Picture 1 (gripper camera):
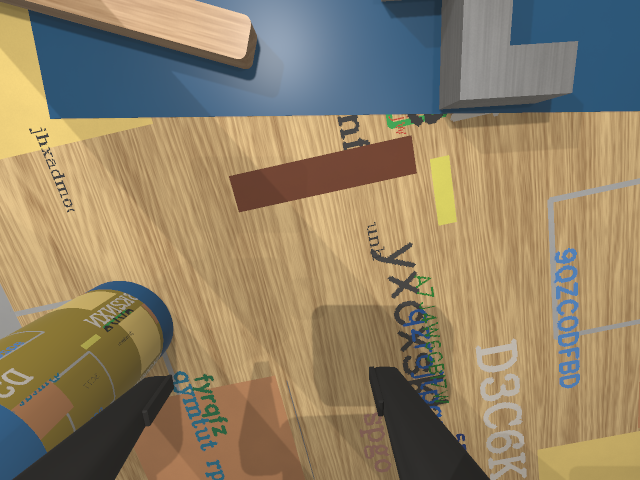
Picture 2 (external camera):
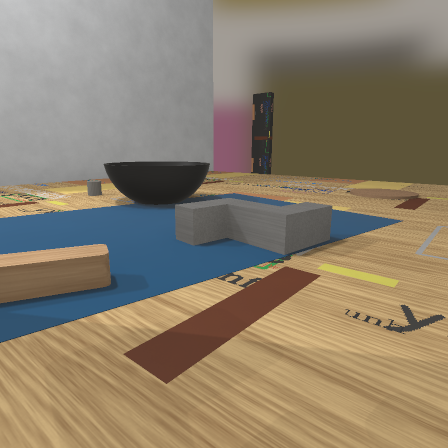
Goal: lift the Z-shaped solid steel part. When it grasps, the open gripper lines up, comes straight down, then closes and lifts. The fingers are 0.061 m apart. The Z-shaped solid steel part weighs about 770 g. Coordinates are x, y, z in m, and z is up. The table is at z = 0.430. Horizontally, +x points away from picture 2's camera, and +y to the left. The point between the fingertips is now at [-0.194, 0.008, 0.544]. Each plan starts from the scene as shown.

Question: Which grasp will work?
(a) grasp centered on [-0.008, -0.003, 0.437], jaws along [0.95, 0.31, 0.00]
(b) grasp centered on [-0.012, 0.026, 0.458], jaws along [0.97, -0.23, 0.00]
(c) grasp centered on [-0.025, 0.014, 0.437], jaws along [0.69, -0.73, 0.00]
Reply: (c)

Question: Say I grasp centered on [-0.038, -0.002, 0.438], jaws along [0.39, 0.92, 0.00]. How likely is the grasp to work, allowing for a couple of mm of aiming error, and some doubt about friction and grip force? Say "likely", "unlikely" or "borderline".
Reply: unlikely

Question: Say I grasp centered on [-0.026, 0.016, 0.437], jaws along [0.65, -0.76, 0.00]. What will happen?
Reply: It's held firmly, and lifts cleanly.

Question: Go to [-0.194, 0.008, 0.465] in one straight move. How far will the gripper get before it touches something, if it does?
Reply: All the way

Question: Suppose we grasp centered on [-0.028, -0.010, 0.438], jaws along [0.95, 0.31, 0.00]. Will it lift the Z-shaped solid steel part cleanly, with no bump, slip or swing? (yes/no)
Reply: no
